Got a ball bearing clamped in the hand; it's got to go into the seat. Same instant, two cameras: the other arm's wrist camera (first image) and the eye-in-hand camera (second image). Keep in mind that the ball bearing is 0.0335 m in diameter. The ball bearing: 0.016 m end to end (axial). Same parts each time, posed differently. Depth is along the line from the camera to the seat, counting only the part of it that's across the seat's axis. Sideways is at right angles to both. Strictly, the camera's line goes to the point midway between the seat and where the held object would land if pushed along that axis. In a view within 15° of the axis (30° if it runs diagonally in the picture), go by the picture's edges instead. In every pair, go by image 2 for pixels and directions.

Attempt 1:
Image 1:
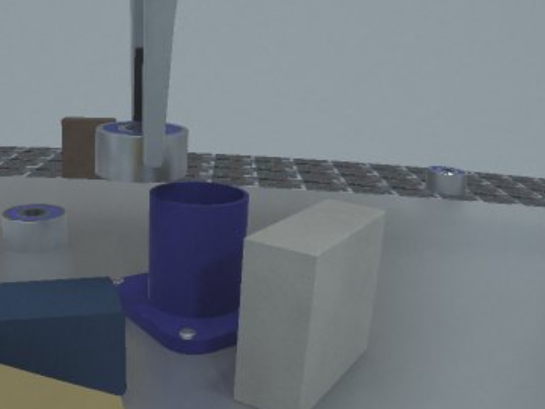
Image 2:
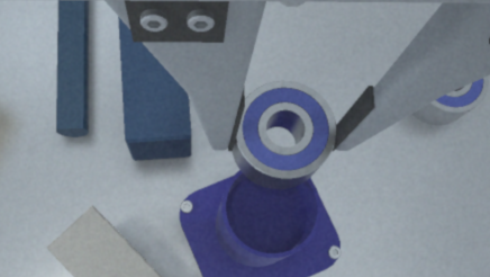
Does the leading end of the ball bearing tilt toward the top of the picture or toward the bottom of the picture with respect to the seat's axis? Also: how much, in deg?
0°
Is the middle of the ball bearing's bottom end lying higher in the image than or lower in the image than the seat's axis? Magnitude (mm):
Higher, 21.8 mm

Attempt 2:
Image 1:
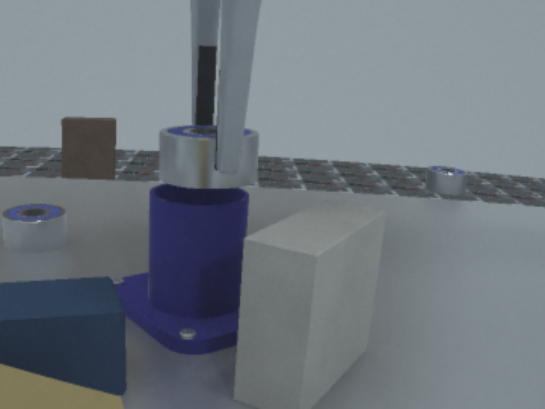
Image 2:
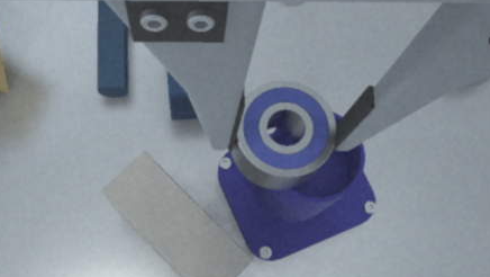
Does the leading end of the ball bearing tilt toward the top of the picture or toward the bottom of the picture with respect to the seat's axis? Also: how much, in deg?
Down, 1°
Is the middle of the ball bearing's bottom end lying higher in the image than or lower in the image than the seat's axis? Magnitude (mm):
Higher, 0.5 mm

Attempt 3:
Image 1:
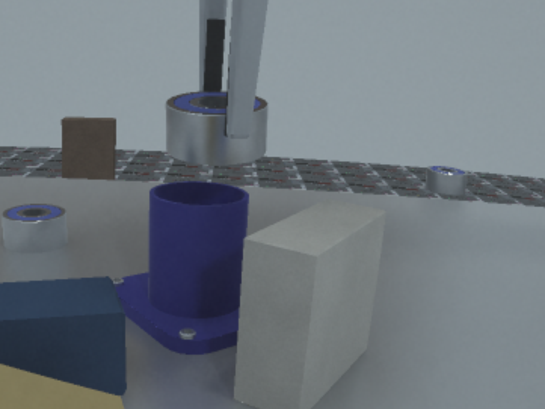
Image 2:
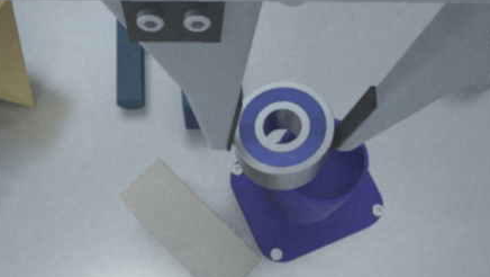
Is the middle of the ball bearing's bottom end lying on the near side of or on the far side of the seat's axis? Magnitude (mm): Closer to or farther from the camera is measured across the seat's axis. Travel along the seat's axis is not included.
Near side, 10.8 mm

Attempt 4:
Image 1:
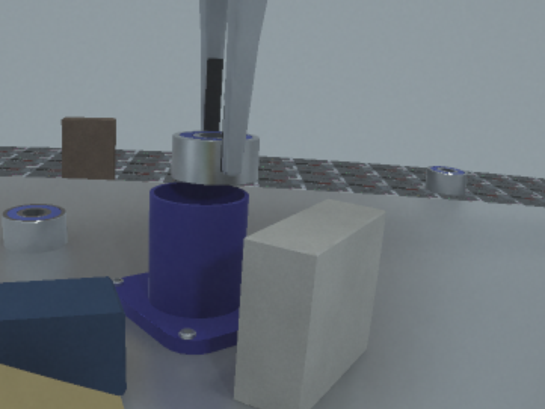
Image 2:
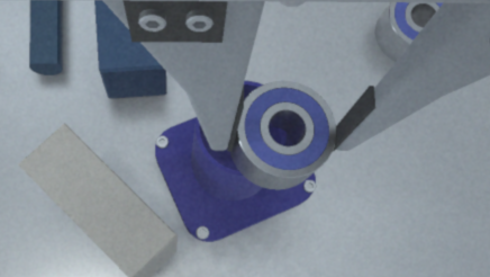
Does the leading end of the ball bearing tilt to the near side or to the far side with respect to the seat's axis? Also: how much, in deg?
Near side, 1°
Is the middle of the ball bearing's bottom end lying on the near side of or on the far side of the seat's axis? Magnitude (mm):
Near side, 2.2 mm
